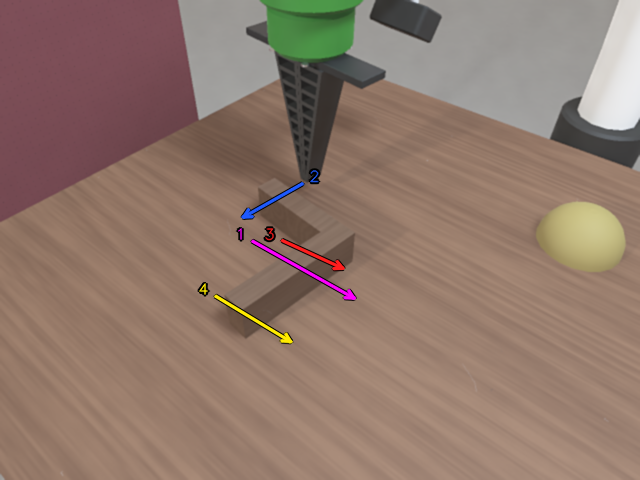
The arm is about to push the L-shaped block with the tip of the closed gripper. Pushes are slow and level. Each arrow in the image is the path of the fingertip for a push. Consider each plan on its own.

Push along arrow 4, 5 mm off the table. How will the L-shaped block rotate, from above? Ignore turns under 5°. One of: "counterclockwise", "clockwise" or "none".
counterclockwise

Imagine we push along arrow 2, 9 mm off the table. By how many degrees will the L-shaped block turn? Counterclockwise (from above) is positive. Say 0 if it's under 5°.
30
